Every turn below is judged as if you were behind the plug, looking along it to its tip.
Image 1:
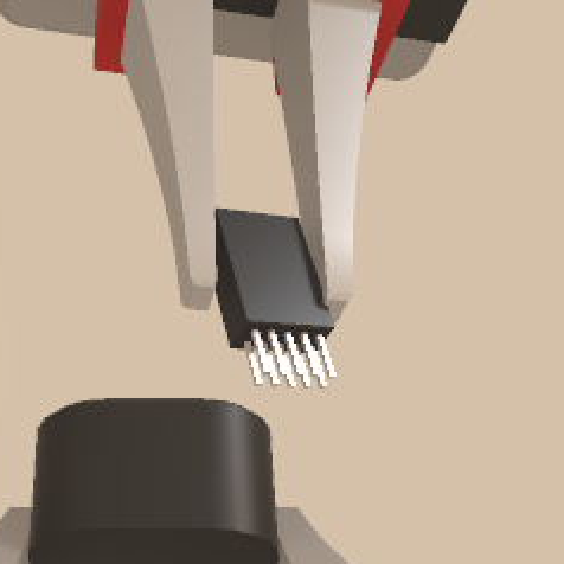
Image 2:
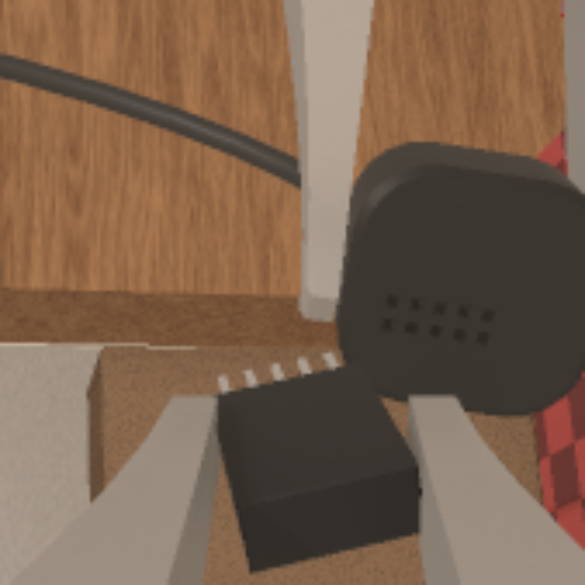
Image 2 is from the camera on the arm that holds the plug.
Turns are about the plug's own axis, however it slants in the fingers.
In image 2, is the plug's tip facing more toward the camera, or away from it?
away
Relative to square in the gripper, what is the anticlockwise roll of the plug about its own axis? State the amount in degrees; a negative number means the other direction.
10
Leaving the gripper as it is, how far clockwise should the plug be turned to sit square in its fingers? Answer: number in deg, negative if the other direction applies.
10
